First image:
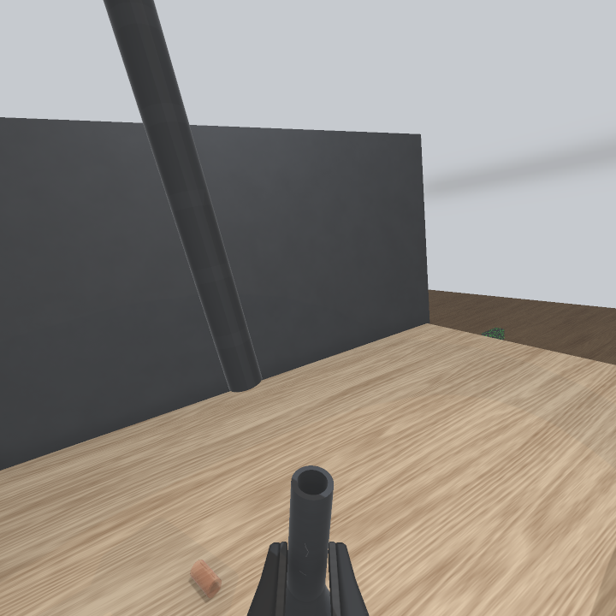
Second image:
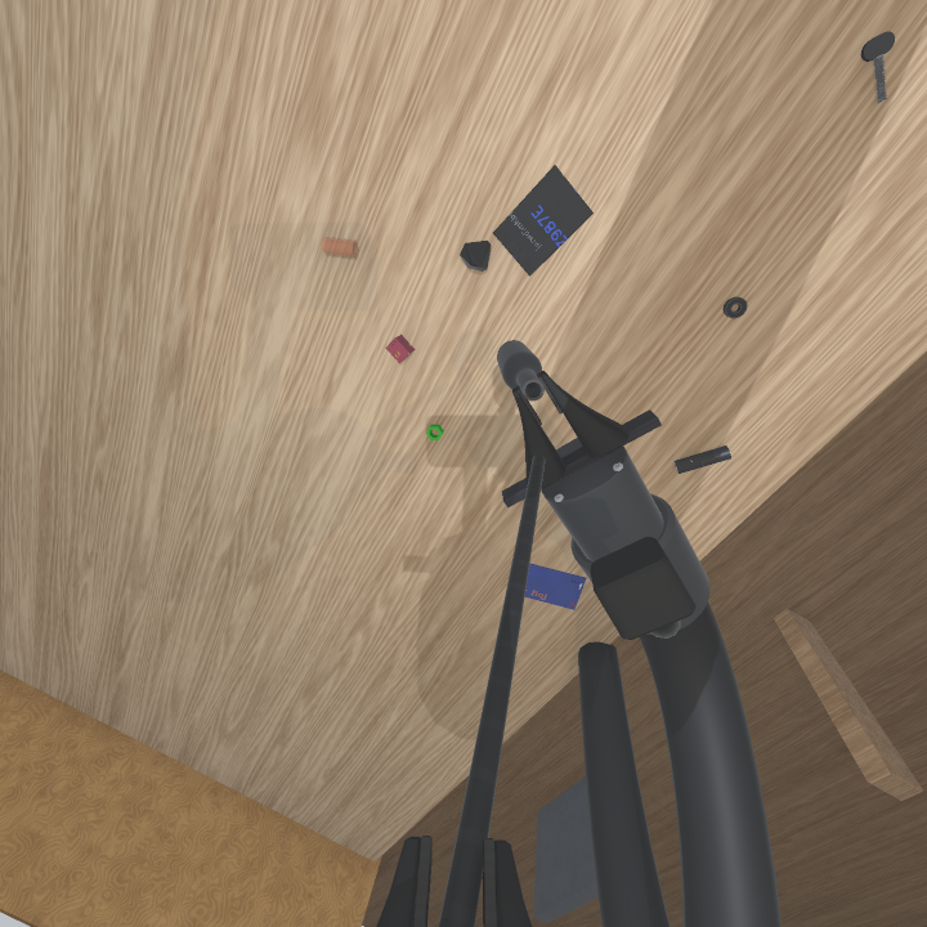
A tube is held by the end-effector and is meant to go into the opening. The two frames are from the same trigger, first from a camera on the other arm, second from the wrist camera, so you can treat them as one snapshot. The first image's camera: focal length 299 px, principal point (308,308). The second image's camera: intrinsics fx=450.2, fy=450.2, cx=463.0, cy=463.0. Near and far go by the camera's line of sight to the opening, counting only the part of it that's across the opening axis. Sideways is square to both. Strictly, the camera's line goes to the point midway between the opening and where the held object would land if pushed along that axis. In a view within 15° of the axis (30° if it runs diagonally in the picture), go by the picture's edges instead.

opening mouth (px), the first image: (312,481)
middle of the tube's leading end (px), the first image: (245,382)
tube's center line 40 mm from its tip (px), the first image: (155,86)
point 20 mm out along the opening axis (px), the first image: (317,407)
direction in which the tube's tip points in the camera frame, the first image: [0.21, 0.94, 0.26]
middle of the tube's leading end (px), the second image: (539,459)
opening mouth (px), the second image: (533,390)
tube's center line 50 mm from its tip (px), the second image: (525,536)
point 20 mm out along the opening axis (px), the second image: (539,399)
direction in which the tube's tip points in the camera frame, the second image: [0.23, -0.49, 0.84]
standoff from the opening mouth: 35 mm
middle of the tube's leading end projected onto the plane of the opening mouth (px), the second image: (529,434)
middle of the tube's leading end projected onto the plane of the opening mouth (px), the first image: (245,556)

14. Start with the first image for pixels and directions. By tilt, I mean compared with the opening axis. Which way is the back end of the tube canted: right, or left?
It's canted left.

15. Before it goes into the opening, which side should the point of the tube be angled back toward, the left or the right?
It should be angled back toward the left.

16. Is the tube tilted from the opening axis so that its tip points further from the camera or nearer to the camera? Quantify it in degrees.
further, 1°

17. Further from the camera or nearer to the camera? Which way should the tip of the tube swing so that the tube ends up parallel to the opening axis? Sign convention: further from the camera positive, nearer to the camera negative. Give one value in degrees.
-1

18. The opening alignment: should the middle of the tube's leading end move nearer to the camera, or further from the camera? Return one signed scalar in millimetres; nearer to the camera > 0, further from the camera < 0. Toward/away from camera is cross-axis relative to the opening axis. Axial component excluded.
-17

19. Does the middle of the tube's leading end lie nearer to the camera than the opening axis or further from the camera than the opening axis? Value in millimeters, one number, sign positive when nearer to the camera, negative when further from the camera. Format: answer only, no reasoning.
+17

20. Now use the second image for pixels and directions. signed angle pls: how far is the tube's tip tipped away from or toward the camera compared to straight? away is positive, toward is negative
-3°

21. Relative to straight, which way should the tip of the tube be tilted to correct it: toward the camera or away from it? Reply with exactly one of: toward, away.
away
